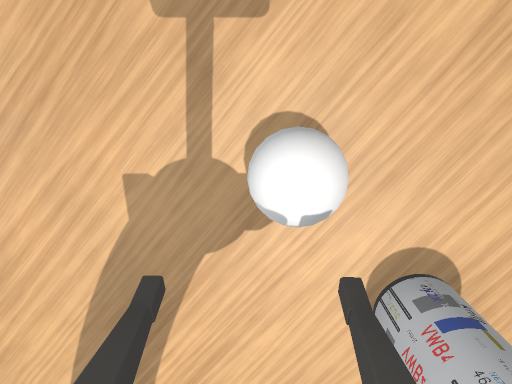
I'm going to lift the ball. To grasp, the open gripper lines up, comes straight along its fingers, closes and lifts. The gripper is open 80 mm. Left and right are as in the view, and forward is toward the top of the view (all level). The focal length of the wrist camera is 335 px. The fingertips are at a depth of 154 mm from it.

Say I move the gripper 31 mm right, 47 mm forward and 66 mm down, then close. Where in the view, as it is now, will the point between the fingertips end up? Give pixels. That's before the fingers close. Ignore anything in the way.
(305, 160)

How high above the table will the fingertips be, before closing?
30 mm

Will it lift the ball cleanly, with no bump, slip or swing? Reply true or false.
true
